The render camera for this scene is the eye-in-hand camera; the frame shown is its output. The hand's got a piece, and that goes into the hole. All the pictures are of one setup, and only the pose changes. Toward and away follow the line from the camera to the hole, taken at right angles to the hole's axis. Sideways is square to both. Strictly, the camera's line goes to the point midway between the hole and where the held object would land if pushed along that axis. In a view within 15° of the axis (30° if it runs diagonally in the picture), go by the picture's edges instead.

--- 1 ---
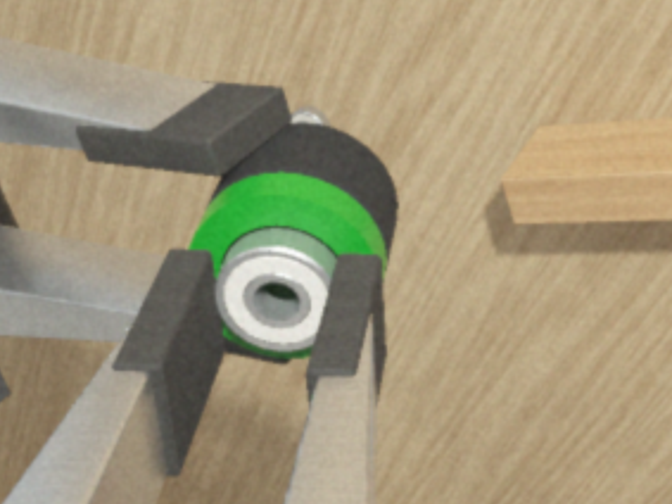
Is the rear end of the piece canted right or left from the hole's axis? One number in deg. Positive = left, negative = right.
0.0
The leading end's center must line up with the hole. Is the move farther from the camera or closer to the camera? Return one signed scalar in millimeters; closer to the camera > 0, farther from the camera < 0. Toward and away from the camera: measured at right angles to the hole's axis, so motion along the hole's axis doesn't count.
0.0
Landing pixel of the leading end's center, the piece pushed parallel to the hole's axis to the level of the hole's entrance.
(284,280)
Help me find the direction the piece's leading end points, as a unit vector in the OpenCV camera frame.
[0.01, -0.55, 0.83]

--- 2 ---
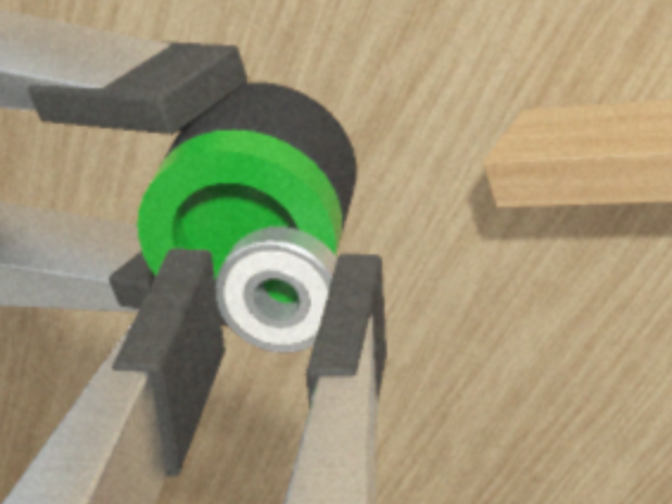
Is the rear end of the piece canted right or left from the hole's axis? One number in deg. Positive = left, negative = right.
4.5
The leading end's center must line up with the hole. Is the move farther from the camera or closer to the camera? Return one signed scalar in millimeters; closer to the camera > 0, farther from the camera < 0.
3.3
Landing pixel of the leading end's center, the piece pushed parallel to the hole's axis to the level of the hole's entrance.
(286,278)
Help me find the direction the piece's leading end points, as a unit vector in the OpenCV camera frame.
[0.05, -0.45, 0.89]

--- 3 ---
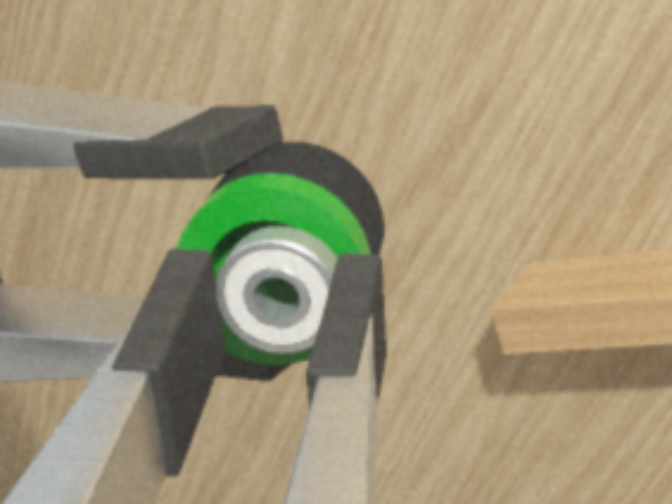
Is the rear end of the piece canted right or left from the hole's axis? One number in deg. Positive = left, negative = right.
1.5
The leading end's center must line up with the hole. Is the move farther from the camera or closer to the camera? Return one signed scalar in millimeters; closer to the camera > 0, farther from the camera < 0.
-1.8
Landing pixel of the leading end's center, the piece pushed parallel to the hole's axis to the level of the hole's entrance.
(288,276)
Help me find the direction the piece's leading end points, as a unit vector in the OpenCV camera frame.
[0.05, -0.42, 0.91]

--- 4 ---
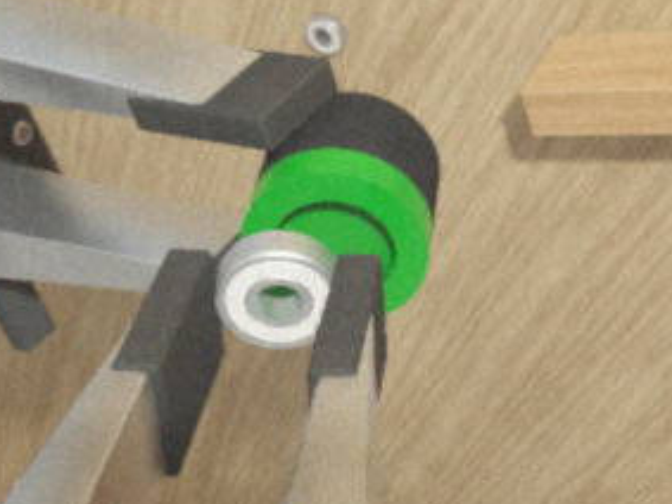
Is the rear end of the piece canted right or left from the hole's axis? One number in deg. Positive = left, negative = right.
-7.4
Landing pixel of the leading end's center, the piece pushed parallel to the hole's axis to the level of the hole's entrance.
(290,243)
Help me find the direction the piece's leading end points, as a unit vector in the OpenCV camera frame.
[-0.12, -0.63, 0.77]

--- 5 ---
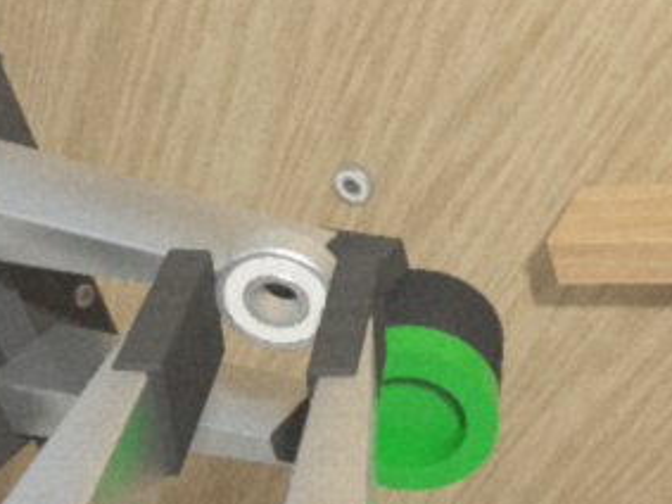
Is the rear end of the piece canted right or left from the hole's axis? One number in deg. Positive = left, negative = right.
1.5
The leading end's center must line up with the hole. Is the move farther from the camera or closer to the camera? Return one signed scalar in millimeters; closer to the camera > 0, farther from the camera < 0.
-21.1
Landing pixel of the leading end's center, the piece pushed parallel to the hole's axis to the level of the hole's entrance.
(284,278)
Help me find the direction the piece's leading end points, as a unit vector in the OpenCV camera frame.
[0.05, -0.58, 0.81]
